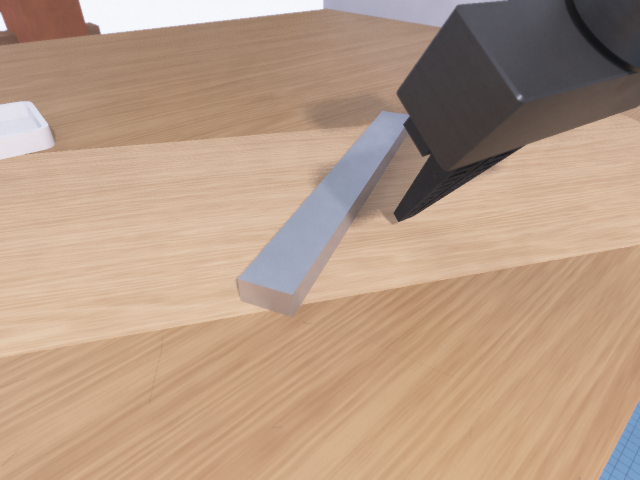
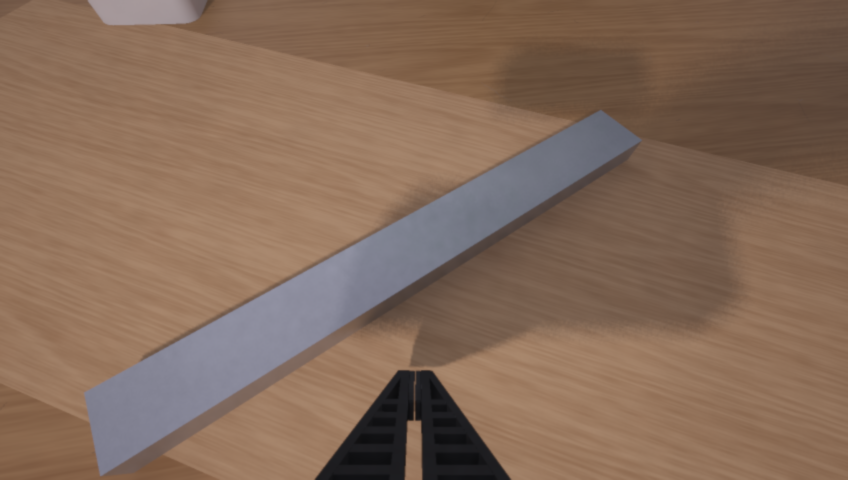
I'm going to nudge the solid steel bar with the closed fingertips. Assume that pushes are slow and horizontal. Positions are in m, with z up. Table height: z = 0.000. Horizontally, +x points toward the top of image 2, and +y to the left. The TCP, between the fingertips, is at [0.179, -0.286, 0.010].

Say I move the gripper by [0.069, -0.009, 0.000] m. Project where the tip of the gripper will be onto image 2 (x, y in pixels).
[437, 220]

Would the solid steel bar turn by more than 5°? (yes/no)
no

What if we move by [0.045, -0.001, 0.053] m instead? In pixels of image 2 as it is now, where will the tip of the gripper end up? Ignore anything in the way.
[421, 191]
